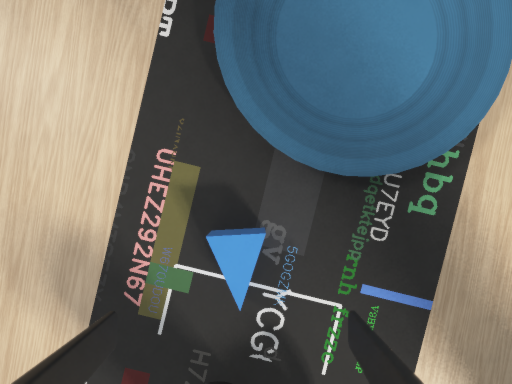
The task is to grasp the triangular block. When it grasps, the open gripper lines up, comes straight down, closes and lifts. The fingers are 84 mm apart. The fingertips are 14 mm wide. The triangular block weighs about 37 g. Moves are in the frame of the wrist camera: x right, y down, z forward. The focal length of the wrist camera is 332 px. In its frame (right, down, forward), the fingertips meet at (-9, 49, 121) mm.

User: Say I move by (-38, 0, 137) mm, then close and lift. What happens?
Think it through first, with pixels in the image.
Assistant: Open fingertips: (142, 255) and (250, 255)
Their height above the table: 18 mm
Way in: a finger hits the triangular block at (249, 267).
Answer: A finger hits the triangular block on the way in.
